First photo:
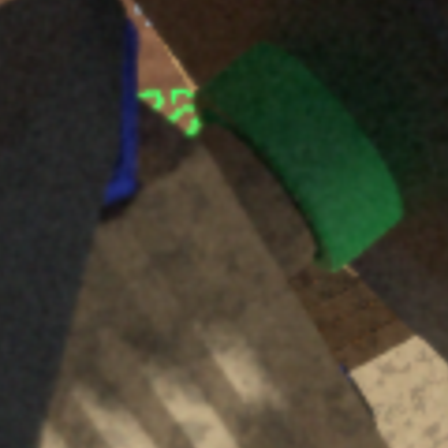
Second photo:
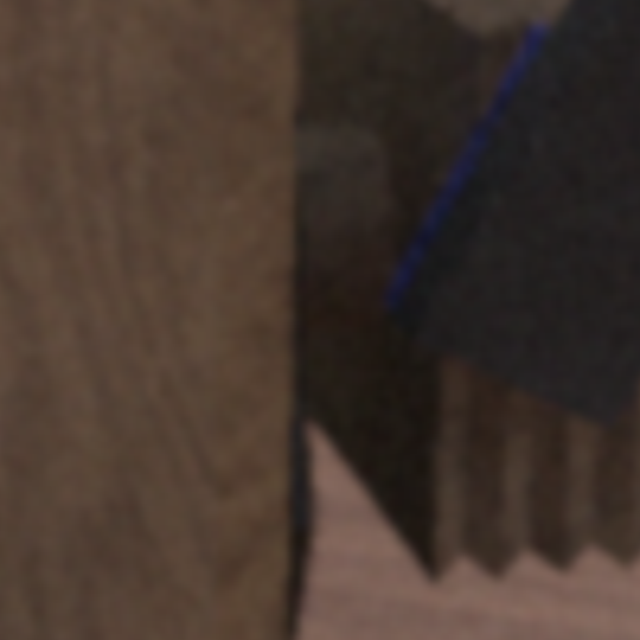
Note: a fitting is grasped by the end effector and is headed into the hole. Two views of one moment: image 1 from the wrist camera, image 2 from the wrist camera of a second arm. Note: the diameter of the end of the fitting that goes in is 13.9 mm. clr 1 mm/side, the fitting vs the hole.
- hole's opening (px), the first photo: (260, 183)

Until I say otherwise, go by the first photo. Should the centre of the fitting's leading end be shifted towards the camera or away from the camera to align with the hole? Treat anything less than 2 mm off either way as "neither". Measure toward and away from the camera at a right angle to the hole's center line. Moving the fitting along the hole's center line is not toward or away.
away

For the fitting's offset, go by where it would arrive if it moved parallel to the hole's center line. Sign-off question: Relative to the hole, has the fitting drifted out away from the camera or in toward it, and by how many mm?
In toward the camera, 3.2 mm
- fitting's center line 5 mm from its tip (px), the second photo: (350, 227)
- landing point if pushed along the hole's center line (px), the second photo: (267, 232)
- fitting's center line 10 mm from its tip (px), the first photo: (165, 265)
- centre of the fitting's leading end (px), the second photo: (278, 231)
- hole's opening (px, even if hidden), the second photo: (260, 266)
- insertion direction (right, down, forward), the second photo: [-0.98, 0.09, -0.20]
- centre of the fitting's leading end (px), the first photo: (261, 188)
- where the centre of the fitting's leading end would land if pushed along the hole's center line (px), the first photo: (269, 182)

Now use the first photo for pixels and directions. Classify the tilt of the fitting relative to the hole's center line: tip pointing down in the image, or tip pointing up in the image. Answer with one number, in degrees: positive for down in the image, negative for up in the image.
0
